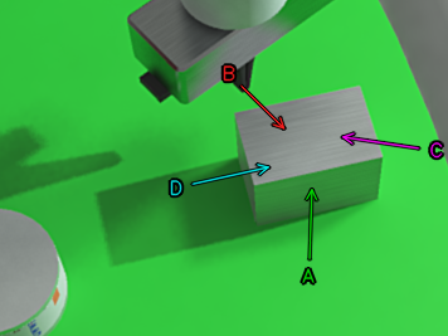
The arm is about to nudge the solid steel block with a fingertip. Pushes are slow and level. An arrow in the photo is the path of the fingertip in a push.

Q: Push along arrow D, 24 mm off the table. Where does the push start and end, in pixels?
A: From [192, 184] to [268, 167]

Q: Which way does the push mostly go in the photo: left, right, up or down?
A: right

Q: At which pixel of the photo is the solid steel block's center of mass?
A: [307, 156]

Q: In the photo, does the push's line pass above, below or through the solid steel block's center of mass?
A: Through it

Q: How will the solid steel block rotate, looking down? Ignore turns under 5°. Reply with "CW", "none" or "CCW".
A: none
